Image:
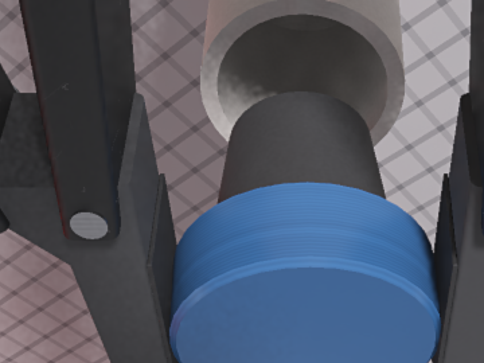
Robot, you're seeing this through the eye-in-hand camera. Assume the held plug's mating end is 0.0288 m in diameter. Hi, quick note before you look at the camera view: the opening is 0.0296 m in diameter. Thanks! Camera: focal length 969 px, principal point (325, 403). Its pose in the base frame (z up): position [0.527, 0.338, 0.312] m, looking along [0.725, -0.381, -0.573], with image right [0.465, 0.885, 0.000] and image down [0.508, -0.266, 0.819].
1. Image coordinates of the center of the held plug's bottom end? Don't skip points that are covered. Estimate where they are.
(300, 146)
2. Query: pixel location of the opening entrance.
(302, 91)
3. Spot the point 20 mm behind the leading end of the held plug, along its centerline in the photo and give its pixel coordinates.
(303, 239)
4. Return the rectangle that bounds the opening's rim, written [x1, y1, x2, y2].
[217, 14, 388, 157]
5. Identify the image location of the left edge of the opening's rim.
(217, 88)
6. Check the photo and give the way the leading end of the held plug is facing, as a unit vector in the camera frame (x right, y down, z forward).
[-0.03, -0.87, 0.50]
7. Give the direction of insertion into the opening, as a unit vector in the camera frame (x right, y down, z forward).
[0.00, -0.82, 0.57]
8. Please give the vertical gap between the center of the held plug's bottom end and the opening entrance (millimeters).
11 mm
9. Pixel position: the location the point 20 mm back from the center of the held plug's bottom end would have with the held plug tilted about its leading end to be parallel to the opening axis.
(298, 231)
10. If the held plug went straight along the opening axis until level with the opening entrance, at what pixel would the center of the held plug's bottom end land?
(301, 104)
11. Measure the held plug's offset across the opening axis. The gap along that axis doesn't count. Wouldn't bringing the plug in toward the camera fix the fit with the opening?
Yes
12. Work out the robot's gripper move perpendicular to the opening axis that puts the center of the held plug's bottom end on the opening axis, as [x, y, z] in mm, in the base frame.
[-2.3, 1.5, 0.0]
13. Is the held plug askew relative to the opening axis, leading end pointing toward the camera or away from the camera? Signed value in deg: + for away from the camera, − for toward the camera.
-5
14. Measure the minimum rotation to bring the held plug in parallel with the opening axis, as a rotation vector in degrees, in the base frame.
[-1, -5, 0]
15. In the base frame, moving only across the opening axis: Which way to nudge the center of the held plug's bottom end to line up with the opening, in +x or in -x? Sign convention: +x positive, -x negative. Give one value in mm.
-2
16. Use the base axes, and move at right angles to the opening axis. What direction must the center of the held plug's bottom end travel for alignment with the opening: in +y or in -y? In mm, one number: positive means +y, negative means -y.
2
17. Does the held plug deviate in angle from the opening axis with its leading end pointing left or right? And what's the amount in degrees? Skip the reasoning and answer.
left, 2°
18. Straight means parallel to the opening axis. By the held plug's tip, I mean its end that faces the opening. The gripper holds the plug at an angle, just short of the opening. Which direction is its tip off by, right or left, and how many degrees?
Left, 2 degrees
